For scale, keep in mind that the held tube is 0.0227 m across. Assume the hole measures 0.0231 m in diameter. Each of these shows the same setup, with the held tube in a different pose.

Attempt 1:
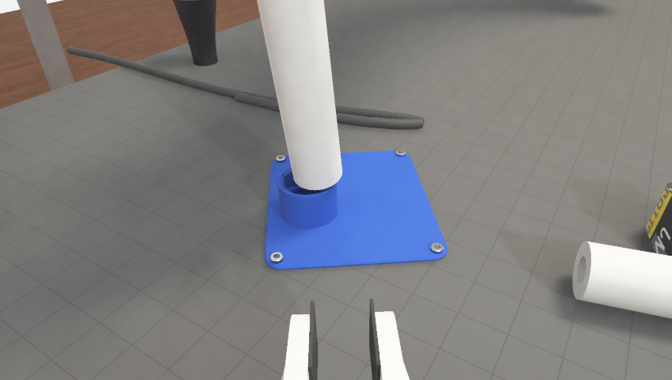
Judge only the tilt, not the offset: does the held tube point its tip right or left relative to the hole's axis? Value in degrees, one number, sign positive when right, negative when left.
5
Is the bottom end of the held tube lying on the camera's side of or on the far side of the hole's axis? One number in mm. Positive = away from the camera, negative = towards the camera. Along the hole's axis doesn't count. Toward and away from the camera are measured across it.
-1
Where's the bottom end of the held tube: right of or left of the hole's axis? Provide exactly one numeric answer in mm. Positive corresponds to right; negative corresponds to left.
5
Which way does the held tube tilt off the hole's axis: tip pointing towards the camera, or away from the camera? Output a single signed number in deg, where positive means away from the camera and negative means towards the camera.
8
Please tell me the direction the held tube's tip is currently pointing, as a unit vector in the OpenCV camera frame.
[0.09, 0.73, 0.68]

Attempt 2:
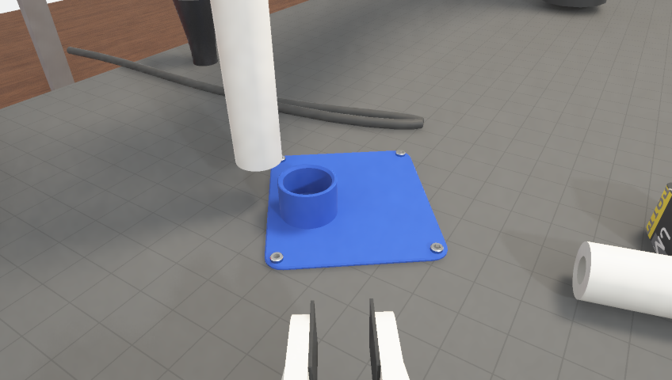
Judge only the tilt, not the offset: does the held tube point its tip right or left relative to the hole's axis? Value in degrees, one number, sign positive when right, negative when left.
0
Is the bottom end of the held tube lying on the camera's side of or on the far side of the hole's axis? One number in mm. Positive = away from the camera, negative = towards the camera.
18
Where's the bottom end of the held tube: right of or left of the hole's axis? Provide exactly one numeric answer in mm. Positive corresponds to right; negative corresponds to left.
-22
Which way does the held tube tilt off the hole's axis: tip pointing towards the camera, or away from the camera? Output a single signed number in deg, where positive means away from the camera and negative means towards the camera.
0
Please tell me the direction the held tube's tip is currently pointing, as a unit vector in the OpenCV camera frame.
[0.01, 0.82, 0.57]

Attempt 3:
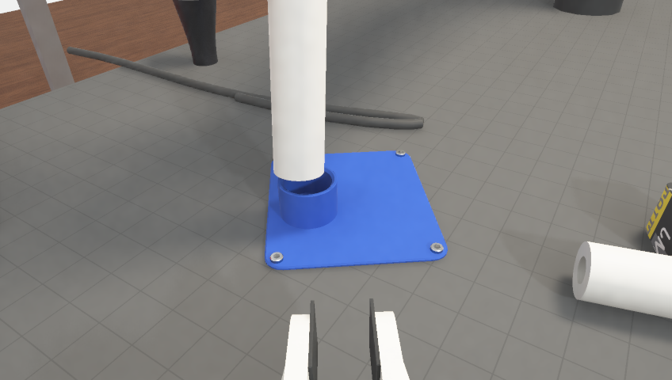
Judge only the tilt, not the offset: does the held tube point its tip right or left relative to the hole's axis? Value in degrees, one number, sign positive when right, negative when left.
-3
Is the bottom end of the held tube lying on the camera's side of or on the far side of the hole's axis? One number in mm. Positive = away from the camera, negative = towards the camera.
-4
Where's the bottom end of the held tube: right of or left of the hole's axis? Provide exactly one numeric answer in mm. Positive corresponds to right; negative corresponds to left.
-4
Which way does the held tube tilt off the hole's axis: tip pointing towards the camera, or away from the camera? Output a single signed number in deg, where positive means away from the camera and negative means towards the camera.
-9
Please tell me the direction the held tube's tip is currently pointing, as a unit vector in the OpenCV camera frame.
[-0.03, 0.90, 0.44]
